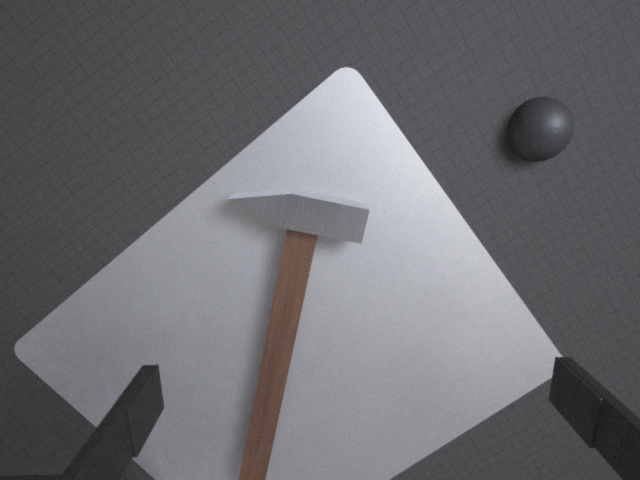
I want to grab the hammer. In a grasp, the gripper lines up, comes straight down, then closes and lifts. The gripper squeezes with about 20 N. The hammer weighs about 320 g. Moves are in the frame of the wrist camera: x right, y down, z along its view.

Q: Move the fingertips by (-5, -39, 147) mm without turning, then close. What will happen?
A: It slips out as the fingers close.

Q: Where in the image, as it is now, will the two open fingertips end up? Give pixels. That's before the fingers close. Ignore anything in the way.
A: (244, 241) and (412, 238)

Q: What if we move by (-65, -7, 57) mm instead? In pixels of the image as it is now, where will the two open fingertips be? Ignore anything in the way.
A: (58, 318) and (316, 314)
